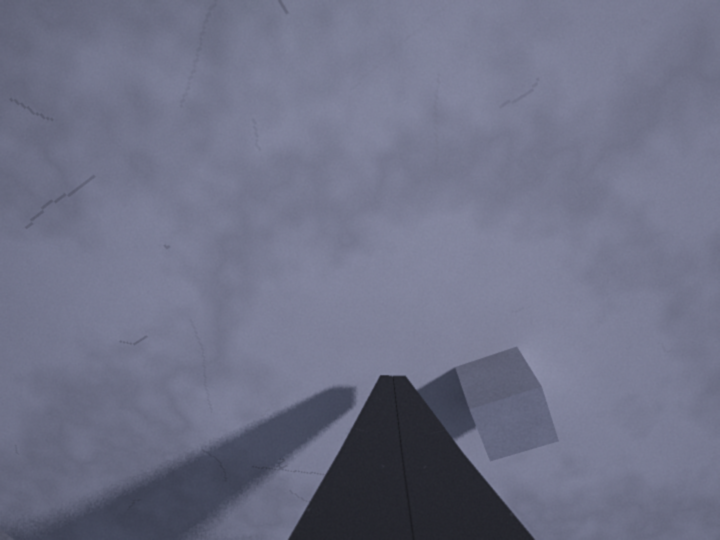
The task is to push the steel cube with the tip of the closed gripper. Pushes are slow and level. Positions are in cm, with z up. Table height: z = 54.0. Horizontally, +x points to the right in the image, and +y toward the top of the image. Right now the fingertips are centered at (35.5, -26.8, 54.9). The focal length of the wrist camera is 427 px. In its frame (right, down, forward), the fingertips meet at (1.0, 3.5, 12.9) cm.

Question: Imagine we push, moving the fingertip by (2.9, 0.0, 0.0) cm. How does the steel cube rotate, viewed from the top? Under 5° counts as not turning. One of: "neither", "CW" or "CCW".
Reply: CW
